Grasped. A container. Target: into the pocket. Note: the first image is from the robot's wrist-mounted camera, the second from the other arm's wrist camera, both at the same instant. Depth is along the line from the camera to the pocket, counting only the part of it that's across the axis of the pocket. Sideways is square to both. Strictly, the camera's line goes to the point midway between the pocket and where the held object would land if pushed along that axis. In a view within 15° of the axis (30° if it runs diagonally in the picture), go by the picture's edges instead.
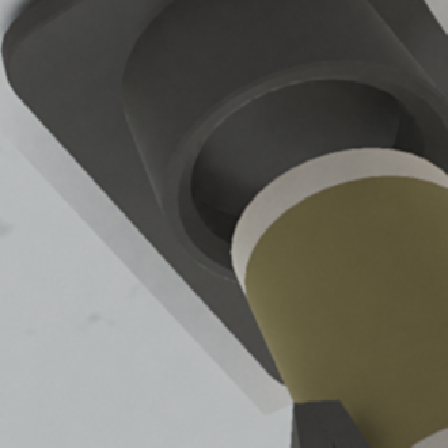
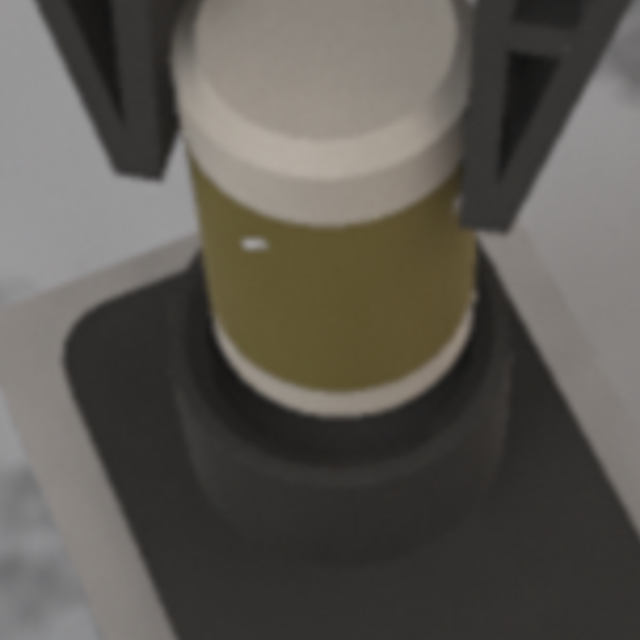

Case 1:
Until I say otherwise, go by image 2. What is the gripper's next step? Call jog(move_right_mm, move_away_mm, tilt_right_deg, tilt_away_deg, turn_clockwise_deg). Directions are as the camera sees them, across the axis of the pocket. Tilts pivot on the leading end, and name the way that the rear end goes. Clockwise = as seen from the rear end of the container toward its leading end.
jog(-0.5, 1.3, 0, -1, 0)
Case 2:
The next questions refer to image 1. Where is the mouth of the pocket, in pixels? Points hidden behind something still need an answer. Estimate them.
(312, 183)
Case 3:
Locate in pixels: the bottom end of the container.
(338, 225)
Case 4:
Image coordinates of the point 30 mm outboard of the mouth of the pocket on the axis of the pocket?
(442, 410)
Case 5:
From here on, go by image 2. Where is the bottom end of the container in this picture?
(343, 311)
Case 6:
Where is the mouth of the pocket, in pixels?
(339, 326)
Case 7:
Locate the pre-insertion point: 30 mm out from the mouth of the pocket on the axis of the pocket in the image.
(326, 155)
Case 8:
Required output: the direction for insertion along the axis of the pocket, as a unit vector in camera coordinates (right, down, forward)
[0.02, 0.46, 0.89]
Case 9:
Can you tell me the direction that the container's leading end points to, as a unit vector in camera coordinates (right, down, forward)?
[0.02, 0.48, 0.88]
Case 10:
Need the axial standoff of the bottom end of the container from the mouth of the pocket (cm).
0.54
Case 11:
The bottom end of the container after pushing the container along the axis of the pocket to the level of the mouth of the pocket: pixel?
(345, 338)
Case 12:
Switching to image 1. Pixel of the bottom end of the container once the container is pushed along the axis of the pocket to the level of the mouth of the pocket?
(319, 191)
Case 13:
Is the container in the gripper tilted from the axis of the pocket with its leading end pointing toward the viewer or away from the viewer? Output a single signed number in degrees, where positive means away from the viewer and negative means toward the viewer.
+1.3
